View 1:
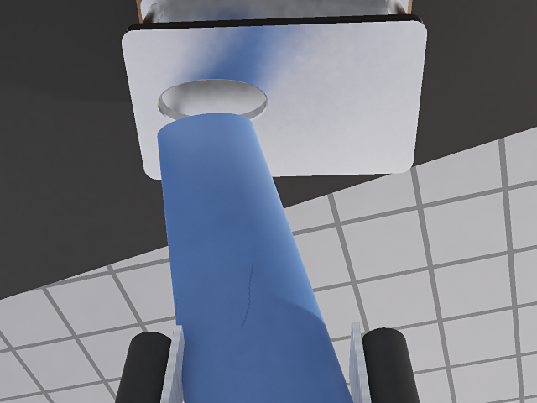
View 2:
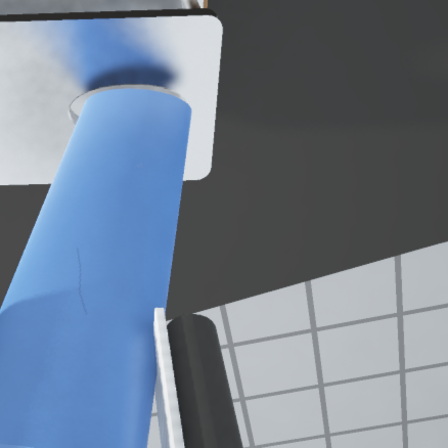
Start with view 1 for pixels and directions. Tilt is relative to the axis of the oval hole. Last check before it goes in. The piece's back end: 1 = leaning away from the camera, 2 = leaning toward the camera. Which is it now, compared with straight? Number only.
2
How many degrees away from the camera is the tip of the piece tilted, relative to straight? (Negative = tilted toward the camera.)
3°
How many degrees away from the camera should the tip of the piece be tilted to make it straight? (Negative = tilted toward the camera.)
-3°
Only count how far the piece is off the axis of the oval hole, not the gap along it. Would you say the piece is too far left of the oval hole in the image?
Yes
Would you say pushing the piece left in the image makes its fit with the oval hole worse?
Yes
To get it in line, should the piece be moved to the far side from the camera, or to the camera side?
To the camera side, 5 mm.
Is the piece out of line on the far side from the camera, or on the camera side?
On the far side from the camera, 5 mm.
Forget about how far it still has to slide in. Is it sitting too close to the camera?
No
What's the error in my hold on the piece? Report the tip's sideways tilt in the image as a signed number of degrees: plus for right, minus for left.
-11°
